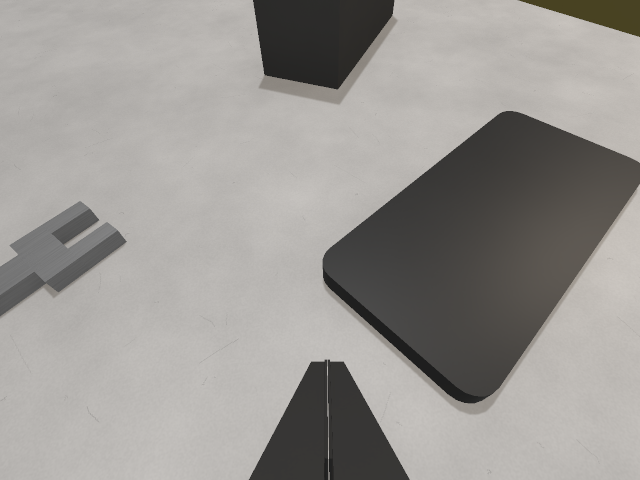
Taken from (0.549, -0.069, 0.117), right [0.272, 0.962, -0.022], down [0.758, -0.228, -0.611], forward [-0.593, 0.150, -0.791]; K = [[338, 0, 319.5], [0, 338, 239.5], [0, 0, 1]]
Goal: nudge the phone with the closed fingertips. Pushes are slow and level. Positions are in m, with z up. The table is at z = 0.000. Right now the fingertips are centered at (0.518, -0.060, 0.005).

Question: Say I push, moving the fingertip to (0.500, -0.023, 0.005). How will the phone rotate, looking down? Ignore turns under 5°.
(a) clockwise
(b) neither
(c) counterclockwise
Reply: b
